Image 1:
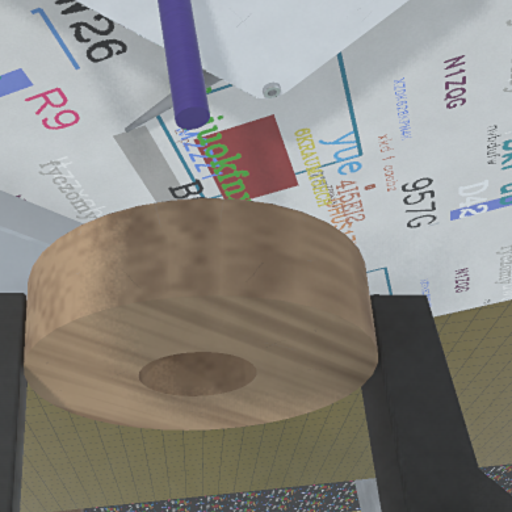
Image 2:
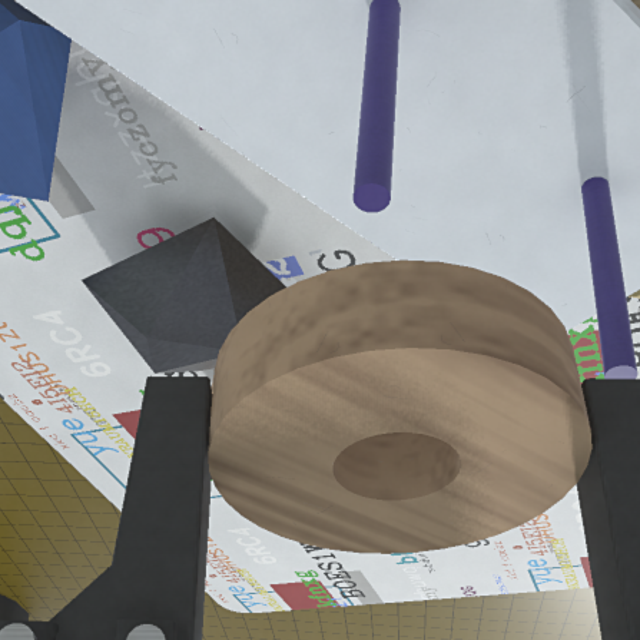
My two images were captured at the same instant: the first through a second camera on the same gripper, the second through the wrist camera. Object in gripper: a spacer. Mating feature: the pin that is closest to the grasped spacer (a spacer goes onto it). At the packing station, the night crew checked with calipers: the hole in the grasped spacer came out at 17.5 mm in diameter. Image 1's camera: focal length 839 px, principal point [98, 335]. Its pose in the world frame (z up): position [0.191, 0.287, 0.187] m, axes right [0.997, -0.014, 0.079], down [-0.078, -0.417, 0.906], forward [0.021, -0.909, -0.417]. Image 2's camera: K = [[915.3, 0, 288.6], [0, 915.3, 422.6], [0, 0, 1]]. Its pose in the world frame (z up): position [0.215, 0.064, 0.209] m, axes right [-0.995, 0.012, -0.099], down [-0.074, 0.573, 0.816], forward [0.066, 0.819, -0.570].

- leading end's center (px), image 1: [193, 290]
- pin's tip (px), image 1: [192, 118]
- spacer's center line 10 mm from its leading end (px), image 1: [196, 349]
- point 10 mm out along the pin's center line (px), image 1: [199, 164]
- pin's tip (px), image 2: [371, 198]
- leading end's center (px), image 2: [391, 385]
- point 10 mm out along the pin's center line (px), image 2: [368, 240]
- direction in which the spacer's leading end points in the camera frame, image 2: [0.01, -0.82, 0.57]
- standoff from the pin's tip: 36 mm
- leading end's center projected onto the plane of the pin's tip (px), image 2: [398, 215]
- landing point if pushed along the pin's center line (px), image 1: [167, 107]

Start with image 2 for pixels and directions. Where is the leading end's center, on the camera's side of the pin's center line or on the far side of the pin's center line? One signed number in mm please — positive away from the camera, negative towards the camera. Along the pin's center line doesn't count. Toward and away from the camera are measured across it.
4

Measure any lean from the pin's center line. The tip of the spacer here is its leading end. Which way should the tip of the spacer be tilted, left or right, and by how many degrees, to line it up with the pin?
Right, 5.1 degrees

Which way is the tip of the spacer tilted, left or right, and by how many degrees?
Left, 5.1 degrees

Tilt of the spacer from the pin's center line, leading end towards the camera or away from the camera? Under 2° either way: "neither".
neither

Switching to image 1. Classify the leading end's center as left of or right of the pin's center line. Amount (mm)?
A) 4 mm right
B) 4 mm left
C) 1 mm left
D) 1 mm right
B
